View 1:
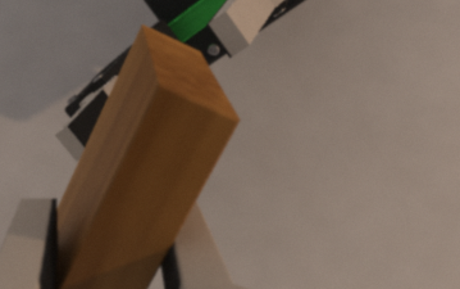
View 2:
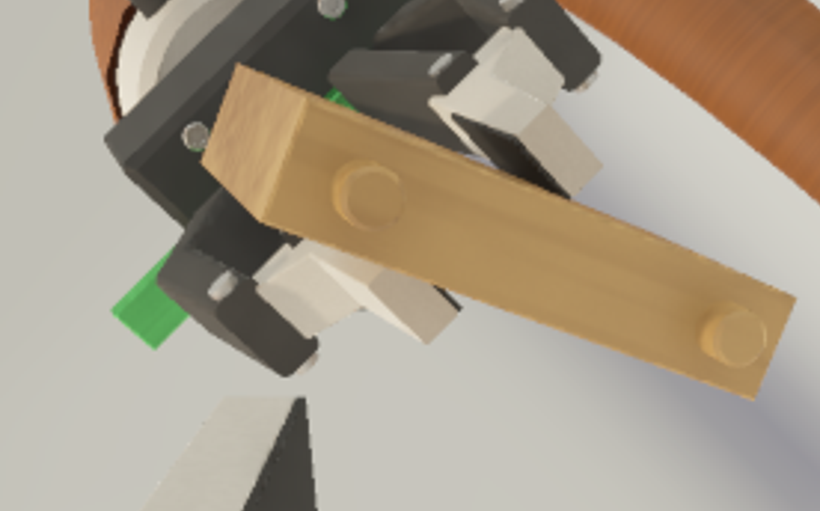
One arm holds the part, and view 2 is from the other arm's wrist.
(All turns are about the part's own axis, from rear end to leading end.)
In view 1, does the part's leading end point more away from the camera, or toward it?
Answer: away
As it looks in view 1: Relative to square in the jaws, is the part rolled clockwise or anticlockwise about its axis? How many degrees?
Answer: clockwise, 24.2°
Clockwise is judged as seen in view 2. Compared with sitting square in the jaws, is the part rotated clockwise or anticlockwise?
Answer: anticlockwise
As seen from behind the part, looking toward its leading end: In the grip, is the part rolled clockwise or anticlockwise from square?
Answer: clockwise
